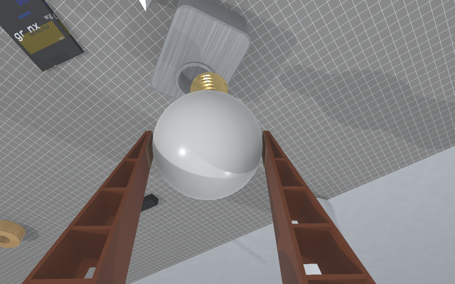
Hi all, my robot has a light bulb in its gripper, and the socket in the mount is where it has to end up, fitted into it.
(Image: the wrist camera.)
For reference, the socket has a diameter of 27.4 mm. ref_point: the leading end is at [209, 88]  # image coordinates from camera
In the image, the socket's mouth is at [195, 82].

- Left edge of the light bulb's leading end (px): [192, 86]
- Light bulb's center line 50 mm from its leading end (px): [208, 133]
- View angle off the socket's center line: 29.6 deg
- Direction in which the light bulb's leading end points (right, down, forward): [-0.03, -0.65, 0.76]
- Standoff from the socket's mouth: 24.1 mm
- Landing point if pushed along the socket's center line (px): [209, 71]
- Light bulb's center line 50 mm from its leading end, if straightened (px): [207, 133]
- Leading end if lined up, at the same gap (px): [194, 99]
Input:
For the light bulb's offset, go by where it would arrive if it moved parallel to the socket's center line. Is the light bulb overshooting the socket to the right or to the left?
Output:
right
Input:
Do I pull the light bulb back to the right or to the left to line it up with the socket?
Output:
left
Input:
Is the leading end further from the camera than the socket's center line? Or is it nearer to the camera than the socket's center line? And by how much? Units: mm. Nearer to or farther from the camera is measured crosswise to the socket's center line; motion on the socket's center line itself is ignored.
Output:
Nearer, 10.2 mm
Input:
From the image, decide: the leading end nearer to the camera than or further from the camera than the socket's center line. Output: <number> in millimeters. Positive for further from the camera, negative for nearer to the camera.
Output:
-10.2
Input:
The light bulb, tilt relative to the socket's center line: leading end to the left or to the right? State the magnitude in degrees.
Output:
Left, 0.3 deg
